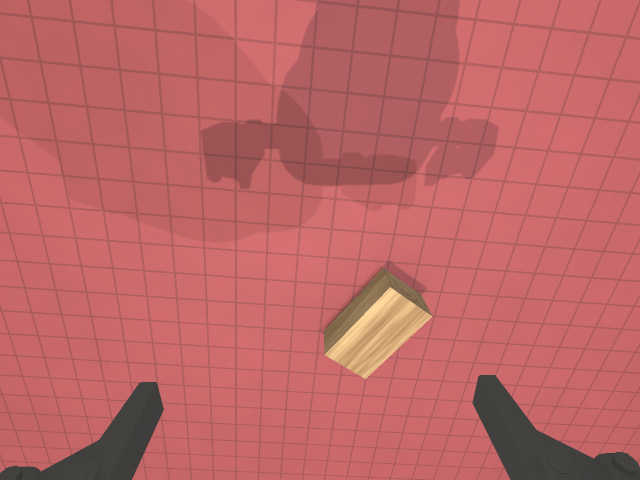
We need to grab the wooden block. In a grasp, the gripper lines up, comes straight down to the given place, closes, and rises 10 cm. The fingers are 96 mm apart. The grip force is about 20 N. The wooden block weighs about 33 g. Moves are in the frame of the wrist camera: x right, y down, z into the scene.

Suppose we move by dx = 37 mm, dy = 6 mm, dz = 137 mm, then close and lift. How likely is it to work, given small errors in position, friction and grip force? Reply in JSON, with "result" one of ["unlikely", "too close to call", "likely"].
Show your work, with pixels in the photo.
Open fingertips: (303, 319) and (443, 316)
Their height above the table: 7 mm
Way in: clear.
The fingers overlap it by 18 mm from their tips.
Width at the pads: 52 mm
Once gripped, the pads press on it about 15° from head-on.
Weight: about 33 g
Center of mass: (374, 324), 2 mm horizontally from the middle of where it's gripped
The pads can hold that.
Answer: {"result": "likely"}

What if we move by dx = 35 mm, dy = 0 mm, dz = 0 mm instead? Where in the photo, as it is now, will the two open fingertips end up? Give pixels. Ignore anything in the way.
(276, 396) and (589, 389)

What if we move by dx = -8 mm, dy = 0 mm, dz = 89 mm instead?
(218, 326) and (391, 322)
